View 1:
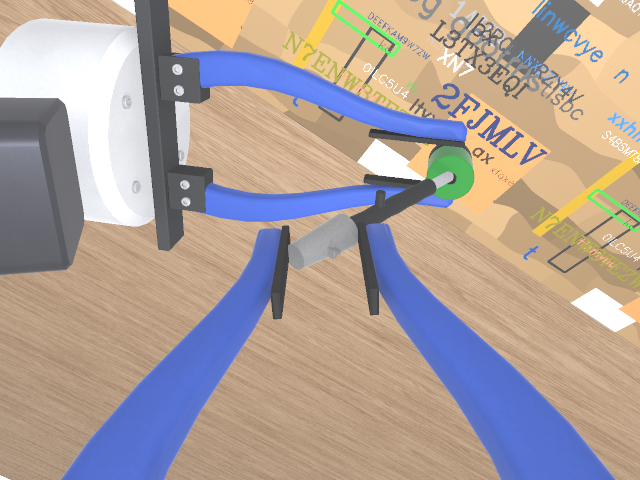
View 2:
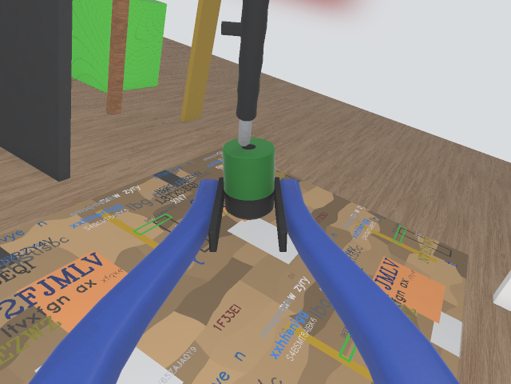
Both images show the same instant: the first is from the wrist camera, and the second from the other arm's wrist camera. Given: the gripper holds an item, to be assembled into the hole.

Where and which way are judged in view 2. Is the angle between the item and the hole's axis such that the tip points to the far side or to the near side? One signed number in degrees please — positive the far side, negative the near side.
30
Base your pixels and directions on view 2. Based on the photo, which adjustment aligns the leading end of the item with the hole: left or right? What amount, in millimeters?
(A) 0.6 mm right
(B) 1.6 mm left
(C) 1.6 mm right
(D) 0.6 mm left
C
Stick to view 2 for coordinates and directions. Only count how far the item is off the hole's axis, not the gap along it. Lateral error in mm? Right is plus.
-1.6 mm
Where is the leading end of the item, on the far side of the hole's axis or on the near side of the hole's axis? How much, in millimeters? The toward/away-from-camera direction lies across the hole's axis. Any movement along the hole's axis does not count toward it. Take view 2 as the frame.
0.1 mm to the near side
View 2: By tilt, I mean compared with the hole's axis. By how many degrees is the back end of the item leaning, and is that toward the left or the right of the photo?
4°, toward the right.
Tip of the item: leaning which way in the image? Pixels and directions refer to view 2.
Left
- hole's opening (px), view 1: [450, 178]
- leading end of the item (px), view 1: [450, 175]
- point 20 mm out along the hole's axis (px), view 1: [450, 197]
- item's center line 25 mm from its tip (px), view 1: [411, 196]
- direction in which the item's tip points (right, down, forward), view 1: [0.69, -0.36, 0.63]
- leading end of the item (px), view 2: [243, 143]
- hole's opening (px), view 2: [248, 146]
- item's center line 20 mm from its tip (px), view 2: [247, 99]
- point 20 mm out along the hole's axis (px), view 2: [248, 85]
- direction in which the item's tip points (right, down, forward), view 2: [-0.08, 0.50, 0.86]
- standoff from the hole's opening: 1.4 mm
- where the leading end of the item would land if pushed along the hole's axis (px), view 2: [243, 146]
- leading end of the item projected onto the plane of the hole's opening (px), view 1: [450, 174]
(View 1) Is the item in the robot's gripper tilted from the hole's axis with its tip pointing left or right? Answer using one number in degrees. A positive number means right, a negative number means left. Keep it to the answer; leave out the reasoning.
31
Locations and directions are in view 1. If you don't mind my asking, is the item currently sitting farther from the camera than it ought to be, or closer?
closer
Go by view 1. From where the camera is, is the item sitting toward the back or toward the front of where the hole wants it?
front
